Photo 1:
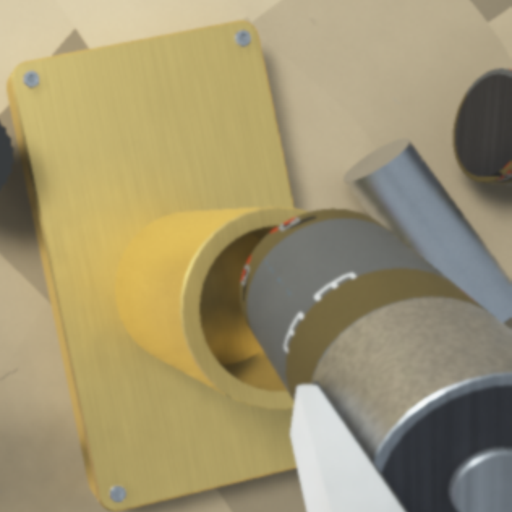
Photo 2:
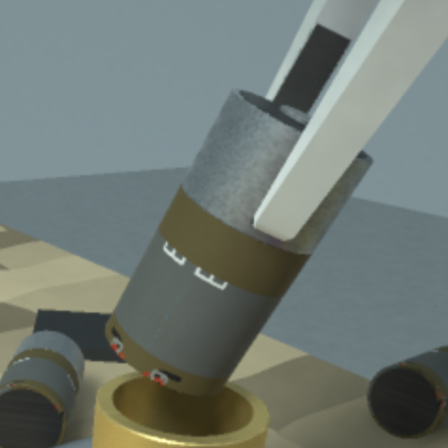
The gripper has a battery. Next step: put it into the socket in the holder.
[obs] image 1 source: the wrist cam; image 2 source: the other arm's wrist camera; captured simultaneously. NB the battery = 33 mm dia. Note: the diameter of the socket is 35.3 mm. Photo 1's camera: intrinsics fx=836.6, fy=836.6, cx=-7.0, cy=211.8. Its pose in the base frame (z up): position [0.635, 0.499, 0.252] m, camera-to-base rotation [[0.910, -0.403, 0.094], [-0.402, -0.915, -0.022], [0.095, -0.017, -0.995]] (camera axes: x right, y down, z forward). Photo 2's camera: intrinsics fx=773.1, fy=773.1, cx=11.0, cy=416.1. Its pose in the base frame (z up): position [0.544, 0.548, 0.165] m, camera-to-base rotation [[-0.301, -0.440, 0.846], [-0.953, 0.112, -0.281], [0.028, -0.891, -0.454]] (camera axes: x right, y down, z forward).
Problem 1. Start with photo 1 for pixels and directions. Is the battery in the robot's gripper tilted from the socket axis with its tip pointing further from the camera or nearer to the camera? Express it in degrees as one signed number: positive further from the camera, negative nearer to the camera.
1
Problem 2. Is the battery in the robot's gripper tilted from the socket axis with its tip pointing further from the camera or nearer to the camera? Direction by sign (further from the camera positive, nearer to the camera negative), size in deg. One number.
1
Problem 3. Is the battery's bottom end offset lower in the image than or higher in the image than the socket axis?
Higher
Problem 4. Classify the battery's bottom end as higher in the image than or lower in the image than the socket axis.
Higher
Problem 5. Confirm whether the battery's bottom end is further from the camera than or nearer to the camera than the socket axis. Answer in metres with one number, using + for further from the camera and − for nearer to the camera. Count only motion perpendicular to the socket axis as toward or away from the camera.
0.0027
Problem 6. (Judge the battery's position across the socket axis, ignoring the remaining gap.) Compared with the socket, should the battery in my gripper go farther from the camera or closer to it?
It should go closer to the camera.
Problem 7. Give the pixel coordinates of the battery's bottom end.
[321, 285]
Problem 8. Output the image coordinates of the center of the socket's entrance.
[279, 308]
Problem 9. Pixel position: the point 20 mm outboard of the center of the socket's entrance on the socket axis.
[326, 318]
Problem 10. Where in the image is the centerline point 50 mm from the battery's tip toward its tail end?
[449, 433]
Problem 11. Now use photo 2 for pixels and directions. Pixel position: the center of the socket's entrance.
[181, 403]
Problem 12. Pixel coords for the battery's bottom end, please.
[163, 356]
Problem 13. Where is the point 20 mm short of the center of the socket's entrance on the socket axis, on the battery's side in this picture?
[192, 328]
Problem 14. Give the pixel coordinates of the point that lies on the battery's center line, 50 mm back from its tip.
[273, 171]
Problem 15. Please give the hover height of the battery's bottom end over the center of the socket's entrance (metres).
0.0109 m
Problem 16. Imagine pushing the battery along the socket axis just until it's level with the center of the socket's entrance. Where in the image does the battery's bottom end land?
[158, 395]
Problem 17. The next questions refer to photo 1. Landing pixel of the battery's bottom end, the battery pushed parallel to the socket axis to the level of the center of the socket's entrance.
[296, 281]
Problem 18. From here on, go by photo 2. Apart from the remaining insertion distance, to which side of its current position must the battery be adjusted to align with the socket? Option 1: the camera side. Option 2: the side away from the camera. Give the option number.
1
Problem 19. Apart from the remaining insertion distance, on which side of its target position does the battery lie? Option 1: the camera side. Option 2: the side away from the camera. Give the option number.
2
